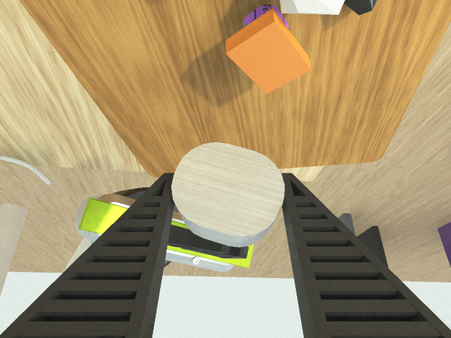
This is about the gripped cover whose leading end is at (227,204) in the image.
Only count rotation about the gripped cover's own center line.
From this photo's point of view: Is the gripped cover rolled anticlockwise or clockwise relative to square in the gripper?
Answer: clockwise
